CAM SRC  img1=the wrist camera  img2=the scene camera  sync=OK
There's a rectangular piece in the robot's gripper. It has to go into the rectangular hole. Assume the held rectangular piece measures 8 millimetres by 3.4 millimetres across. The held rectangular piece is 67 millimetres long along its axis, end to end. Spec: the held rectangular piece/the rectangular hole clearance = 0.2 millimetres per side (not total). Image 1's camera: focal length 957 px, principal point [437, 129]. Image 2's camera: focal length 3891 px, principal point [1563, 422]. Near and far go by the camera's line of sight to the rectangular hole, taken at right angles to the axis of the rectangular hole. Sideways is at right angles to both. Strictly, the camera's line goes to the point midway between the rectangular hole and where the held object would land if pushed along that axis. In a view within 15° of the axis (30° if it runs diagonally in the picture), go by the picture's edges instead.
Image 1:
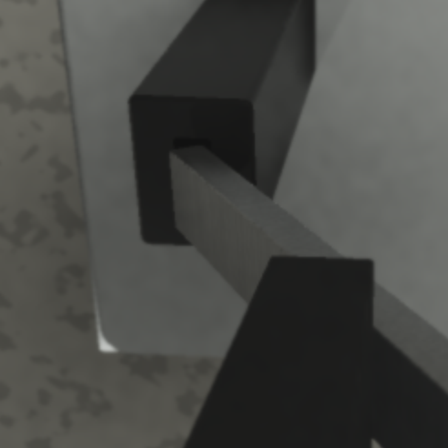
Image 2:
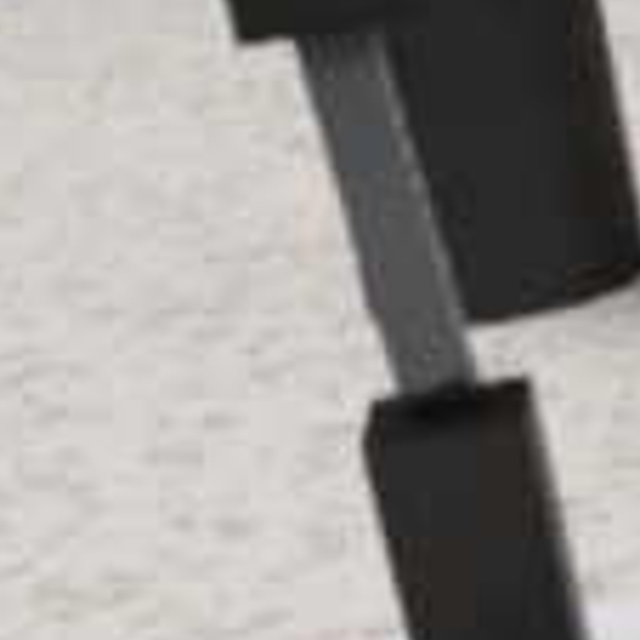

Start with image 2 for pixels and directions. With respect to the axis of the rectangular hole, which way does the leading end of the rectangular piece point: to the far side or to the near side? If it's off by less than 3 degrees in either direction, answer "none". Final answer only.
Near side
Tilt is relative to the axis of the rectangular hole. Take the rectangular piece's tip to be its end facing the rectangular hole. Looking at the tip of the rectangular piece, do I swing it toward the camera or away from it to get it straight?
Away
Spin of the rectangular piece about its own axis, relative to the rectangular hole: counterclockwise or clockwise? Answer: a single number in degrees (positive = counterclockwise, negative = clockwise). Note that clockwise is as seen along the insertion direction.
0.4
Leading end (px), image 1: [188, 186]
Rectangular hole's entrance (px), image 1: [194, 176]
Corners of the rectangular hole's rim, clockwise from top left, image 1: [172, 137], [210, 138], [215, 213], [178, 212]
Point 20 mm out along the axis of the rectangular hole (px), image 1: [136, 289]
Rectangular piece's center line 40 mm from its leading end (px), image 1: [385, 368]
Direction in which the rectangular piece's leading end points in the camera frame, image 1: [-0.52, -0.24, 0.82]
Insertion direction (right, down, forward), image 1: [0.00, -0.41, 0.91]
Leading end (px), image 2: [440, 388]
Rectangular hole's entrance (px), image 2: [446, 408]
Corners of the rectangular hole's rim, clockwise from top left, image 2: [406, 407], [488, 394], [486, 409], [403, 422]
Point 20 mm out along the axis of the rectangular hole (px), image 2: [402, 228]
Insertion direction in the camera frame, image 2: [0.09, 0.90, 0.43]
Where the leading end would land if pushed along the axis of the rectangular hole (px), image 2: [445, 408]
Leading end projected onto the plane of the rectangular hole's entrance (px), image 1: [194, 175]
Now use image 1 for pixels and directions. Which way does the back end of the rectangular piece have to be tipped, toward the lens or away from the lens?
Away from the lens
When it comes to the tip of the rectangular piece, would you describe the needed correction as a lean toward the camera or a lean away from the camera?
Toward
